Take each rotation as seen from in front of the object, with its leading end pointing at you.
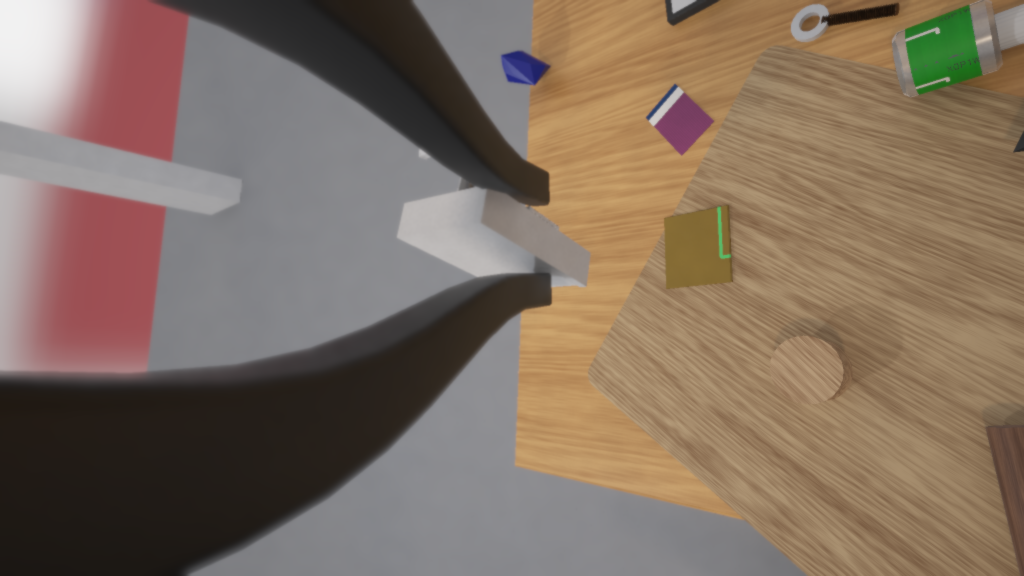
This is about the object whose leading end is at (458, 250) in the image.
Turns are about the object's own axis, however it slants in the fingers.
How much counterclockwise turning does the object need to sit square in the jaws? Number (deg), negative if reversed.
-19

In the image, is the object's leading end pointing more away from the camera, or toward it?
away
